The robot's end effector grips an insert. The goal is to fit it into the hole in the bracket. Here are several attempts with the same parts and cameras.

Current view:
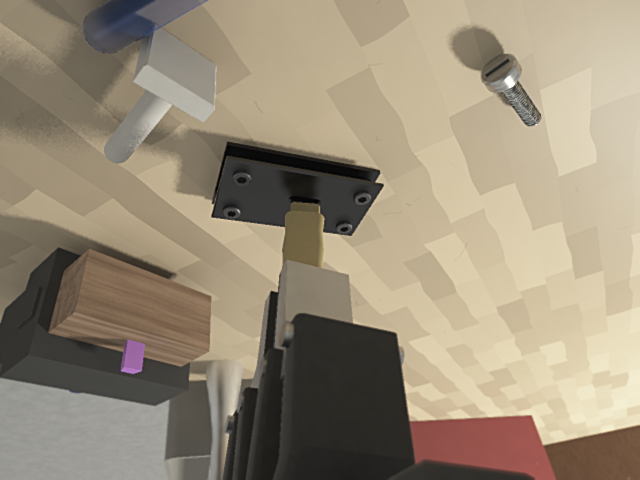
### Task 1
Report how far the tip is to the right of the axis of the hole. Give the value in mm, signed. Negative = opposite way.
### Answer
0.0
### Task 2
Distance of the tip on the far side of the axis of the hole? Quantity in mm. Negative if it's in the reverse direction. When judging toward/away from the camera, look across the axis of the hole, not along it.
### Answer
-0.1
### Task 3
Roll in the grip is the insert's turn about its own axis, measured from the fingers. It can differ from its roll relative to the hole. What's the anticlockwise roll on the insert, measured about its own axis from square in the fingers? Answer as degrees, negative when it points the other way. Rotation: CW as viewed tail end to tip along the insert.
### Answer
15
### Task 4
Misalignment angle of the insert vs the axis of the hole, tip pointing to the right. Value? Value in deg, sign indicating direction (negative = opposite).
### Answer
7
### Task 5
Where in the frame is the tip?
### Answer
(305, 205)
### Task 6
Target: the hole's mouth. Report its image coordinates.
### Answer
(304, 201)
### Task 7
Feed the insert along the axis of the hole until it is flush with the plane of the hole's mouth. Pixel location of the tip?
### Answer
(304, 201)

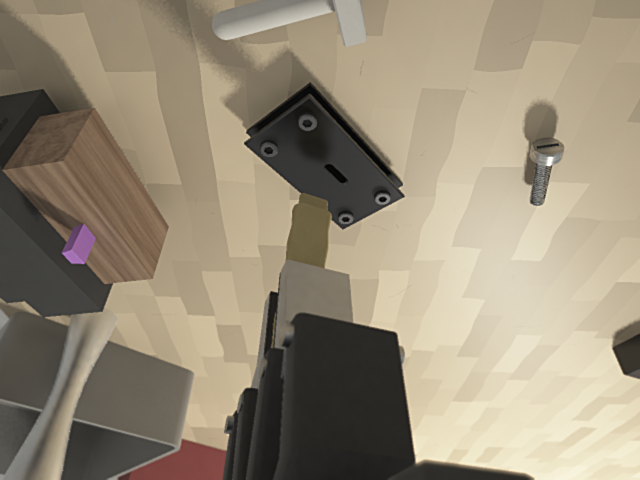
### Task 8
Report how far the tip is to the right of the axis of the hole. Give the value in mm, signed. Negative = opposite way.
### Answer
-6.9
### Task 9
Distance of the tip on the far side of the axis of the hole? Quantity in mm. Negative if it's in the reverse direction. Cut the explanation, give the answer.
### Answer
1.0
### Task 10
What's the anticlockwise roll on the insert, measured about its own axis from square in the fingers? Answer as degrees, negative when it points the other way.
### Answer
0
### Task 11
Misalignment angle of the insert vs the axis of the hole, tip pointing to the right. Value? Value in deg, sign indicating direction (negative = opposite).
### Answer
4
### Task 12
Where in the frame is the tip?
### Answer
(313, 198)
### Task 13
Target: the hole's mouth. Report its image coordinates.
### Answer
(336, 175)
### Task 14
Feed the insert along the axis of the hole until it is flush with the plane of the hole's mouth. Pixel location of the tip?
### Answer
(314, 177)
